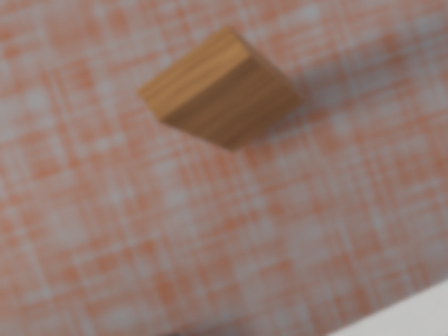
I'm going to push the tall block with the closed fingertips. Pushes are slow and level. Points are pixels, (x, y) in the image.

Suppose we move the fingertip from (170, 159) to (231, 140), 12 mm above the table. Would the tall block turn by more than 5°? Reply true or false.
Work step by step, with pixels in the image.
In the image, it goes mostly right.
The center of mass is at (231, 96). Projected to the push's height, it's at (250, 108).
The push's line passes below the center of mass.
Pushing right, below the center of mass, turns it counterclockwise.
Answer: true
